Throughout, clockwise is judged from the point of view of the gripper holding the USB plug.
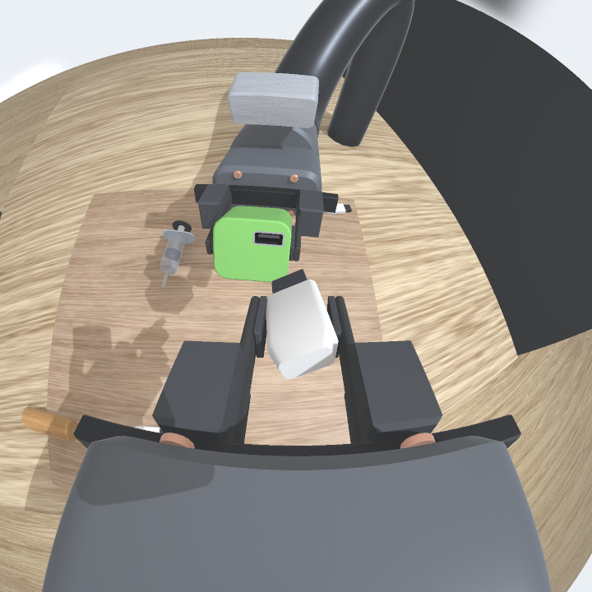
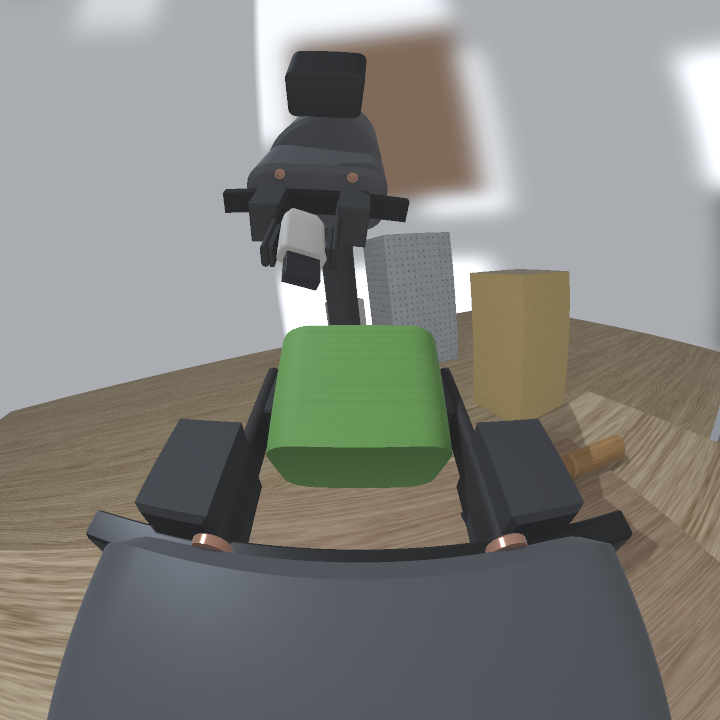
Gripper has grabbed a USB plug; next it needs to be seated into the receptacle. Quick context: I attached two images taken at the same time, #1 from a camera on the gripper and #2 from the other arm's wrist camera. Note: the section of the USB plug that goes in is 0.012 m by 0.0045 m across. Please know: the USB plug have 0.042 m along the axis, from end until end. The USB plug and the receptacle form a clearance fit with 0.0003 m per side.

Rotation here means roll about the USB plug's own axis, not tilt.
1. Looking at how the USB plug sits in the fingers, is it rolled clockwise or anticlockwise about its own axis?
anticlockwise

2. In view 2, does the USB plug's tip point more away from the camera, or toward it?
toward
